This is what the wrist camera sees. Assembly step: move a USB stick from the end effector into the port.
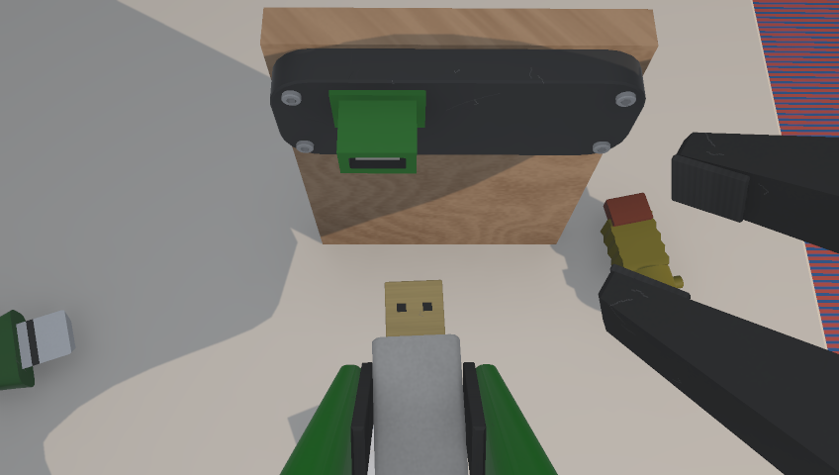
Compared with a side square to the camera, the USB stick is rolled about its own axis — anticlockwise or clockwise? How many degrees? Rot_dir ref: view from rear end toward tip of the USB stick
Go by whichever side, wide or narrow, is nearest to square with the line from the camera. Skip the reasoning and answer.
clockwise, 1°
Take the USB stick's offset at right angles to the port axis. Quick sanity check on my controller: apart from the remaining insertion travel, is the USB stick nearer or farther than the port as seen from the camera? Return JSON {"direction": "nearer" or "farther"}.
{"direction": "farther"}
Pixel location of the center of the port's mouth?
[377, 163]
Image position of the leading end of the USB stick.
[413, 283]
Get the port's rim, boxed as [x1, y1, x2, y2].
[348, 157, 406, 168]
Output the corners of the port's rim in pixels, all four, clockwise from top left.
[348, 157], [406, 158], [406, 168], [349, 168]
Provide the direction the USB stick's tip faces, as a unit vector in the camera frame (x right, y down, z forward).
[-0.04, -0.93, 0.36]
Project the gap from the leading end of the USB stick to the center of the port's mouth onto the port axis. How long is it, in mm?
26.1 mm
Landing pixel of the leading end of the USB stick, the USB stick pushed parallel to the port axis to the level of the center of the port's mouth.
[413, 172]
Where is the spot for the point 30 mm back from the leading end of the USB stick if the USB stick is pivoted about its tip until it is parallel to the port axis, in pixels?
[413, 430]
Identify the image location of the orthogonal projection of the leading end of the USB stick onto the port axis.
[375, 276]
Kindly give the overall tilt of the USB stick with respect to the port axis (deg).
3°
